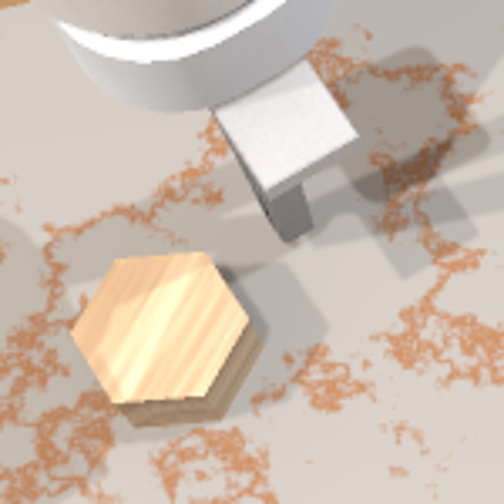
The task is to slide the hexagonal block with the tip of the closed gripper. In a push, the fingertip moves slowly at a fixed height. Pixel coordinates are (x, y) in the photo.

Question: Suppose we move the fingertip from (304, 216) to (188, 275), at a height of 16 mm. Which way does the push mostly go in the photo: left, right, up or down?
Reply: left

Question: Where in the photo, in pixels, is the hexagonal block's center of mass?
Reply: (169, 340)

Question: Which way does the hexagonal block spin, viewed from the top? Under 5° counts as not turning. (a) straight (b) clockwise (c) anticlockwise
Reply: c
